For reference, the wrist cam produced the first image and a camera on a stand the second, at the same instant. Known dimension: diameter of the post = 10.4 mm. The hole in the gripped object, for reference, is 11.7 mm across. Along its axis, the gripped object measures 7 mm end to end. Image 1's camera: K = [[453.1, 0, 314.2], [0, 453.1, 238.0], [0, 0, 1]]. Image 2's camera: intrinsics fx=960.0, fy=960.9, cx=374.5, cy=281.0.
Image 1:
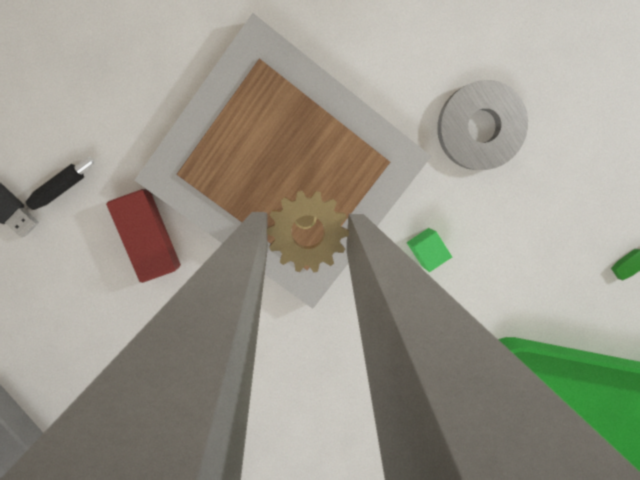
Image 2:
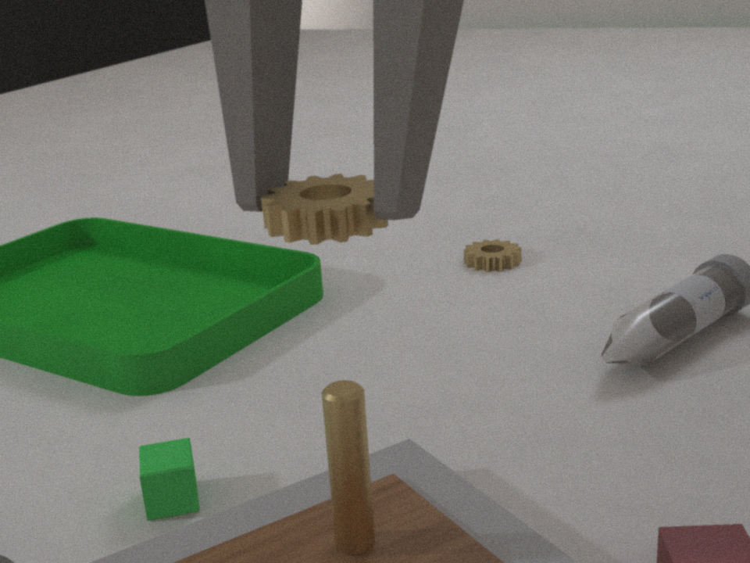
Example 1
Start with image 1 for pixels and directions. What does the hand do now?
It's lined up and straight, so push it straight on.
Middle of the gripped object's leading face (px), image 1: [307, 230]
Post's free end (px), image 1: [305, 217]
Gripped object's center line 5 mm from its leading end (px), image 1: [307, 231]
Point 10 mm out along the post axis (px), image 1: [305, 220]
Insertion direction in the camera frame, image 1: [-0.04, -0.15, 0.99]
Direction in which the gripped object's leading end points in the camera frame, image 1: [-0.03, -0.13, 0.99]
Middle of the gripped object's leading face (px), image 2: [328, 222]
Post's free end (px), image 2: [342, 388]
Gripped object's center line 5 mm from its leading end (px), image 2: [326, 201]
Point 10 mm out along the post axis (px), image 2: [339, 350]
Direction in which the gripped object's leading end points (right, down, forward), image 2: [0.07, 0.92, 0.38]
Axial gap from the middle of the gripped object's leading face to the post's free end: 42.0 mm
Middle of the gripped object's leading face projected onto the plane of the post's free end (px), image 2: [341, 388]
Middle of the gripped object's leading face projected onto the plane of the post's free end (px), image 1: [305, 217]
